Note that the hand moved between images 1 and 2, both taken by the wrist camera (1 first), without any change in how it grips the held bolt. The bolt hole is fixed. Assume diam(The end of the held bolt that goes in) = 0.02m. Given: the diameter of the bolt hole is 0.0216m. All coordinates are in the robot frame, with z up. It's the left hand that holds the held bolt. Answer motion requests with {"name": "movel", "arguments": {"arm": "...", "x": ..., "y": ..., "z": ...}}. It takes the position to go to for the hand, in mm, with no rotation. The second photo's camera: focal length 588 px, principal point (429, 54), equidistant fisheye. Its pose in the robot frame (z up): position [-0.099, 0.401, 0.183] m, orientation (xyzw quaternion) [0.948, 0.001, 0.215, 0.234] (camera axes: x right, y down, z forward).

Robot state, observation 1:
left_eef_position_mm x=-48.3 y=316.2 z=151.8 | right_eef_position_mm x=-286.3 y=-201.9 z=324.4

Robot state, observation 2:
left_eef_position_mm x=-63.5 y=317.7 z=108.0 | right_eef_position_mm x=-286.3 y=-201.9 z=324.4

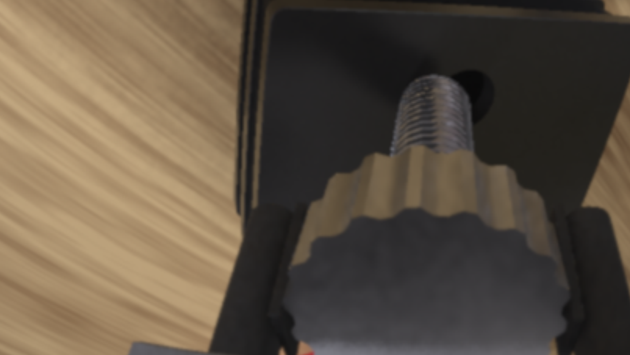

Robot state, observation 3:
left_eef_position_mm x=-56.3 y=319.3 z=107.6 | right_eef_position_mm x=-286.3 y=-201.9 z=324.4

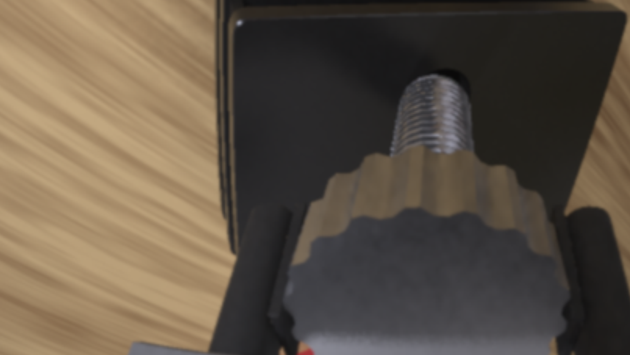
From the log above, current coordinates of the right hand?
x=-286.3 y=-201.9 z=324.4
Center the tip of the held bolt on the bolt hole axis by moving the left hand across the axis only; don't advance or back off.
{"name": "movel", "arguments": {"arm": "left", "x": -51.6, "y": 316.3, "z": 107.6}}
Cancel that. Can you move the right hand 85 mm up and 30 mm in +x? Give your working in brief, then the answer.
Now at x=-286.3 y=-201.9 z=324.4
Move by x=30.0 y=0.0 z=85.0
x: -286.3 + 30.0 = -256.3
y: -201.9 + 0.0 = -201.9
z: 324.4 + 85.0 = 409.4
Answer: {"name": "movel", "arguments": {"arm": "right", "x": -256.3, "y": -201.9, "z": 409.4}}
